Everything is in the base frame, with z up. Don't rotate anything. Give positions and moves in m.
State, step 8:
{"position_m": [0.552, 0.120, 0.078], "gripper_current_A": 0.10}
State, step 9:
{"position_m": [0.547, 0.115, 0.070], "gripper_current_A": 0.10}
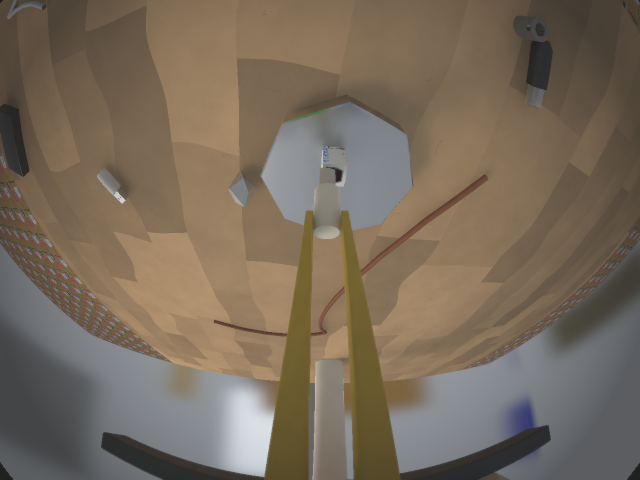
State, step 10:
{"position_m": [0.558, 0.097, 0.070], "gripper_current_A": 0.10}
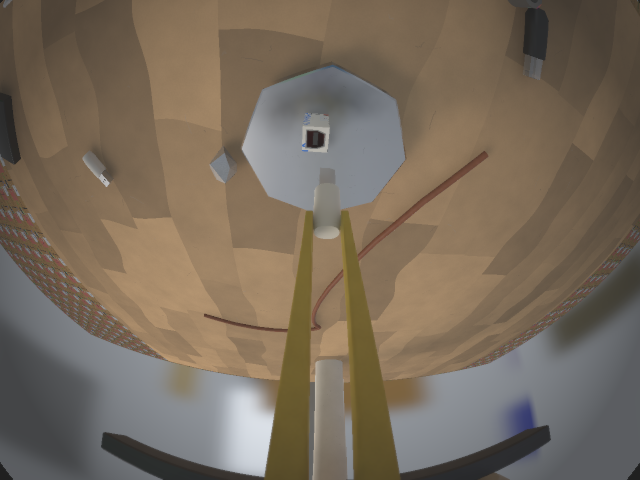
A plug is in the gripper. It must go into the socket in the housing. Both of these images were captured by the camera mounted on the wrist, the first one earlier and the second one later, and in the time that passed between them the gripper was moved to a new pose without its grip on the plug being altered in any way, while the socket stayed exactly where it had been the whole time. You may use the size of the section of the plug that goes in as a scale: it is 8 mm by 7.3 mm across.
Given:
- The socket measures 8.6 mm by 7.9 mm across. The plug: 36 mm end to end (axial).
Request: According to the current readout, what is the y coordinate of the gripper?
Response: 0.097
